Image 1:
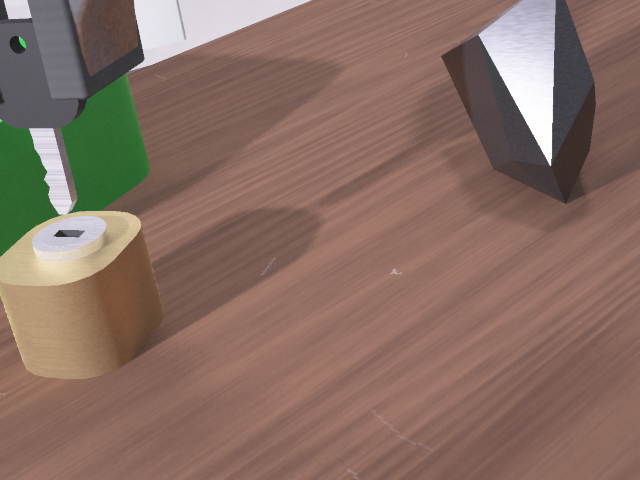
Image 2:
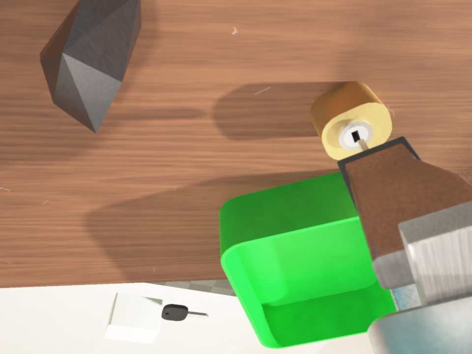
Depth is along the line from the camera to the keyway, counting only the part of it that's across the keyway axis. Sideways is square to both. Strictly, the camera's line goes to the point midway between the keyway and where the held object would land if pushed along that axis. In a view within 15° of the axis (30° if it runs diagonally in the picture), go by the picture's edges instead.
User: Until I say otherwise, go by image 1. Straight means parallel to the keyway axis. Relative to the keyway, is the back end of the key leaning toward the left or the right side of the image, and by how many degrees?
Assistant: Toward the right side, 2 degrees
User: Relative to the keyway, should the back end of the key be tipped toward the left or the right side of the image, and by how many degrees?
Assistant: Toward the left side, 2 degrees
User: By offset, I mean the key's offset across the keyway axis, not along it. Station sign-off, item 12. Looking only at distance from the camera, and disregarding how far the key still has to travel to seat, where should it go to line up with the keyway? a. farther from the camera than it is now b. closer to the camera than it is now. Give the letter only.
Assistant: a
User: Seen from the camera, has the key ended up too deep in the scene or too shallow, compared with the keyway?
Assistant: Too shallow
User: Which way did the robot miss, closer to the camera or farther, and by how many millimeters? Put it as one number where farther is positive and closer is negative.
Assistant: -1 mm
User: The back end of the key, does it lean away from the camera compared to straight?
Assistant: Yes
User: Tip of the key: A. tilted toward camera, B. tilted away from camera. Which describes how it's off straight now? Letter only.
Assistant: A
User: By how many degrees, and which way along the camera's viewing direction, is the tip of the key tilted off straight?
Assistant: 2° toward the camera
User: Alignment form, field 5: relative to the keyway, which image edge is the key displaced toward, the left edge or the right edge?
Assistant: Right edge
